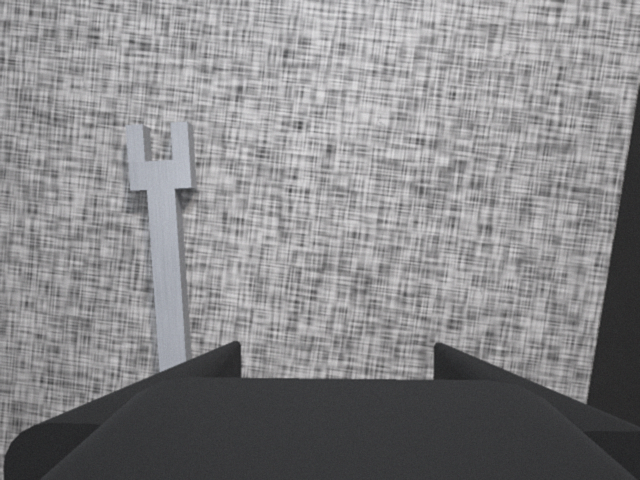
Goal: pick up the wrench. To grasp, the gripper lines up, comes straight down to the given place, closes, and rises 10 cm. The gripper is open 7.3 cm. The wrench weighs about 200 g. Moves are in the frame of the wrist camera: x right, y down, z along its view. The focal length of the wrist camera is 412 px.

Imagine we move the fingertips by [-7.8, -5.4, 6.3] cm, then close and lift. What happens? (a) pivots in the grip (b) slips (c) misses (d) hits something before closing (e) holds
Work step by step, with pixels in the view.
Open fingertips: [117, 226] and [253, 226]
Their height above the table: 0.4 cm
Way in: clear.
The fingers overlap it by 0.4 cm from their tips.
Width at the pads: 1.4 cm
Once gripped, the pads press on it head-on.
Weight: about 200 g
Center of mass: [170, 276], 2.7 cm horizontally from the middle of where it's gripped
The pads can hold that.
Answer: e

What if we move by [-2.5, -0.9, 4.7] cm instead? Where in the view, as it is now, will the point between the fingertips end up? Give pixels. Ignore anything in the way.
[283, 315]

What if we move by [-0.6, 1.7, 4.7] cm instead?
[320, 368]

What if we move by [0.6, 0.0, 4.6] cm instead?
[344, 334]

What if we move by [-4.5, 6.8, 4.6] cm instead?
[240, 472]
